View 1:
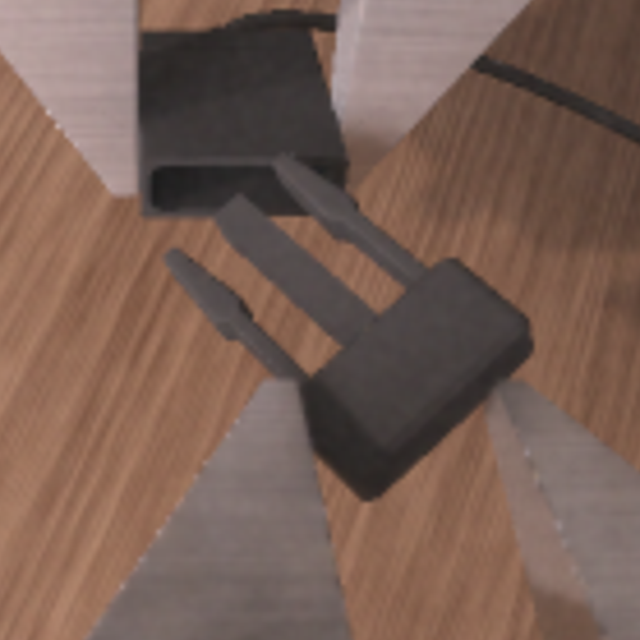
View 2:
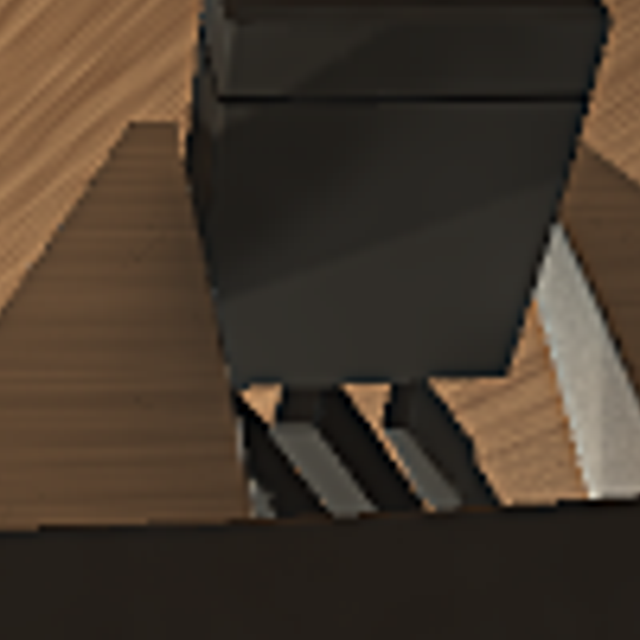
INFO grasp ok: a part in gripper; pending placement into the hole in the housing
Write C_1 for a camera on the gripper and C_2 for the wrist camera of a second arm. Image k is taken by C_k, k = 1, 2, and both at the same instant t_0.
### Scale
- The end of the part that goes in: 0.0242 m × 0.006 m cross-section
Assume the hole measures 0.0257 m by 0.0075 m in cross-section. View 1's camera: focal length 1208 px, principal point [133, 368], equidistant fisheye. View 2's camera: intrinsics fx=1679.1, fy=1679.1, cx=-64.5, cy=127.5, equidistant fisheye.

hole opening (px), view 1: [244, 188]
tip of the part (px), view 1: [230, 215]
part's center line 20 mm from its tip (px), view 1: [328, 302]
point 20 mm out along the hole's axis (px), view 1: [259, 283]
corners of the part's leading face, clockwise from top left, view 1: [161, 257], [284, 149], [296, 176], [176, 280]
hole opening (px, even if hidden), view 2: [338, 340]
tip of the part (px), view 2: [298, 399]
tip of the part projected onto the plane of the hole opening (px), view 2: [310, 345]
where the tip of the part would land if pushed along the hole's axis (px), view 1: [226, 185]
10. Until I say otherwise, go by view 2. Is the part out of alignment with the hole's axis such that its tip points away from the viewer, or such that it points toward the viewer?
toward
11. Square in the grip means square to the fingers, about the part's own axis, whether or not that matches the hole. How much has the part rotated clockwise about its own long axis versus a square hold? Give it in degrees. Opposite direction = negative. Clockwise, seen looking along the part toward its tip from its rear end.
-27
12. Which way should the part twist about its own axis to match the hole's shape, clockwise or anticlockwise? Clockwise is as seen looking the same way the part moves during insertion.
clockwise
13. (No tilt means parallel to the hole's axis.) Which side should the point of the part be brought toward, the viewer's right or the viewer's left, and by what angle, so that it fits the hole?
The viewer's right, 30°
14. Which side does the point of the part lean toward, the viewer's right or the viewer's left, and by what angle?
The viewer's left, 30°
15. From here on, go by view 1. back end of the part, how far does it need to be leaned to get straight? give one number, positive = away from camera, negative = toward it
-8°
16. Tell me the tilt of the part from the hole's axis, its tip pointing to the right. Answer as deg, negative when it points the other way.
-31
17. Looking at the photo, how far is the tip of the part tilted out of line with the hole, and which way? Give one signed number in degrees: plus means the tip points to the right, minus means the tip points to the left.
-31°
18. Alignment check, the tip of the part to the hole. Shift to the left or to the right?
right
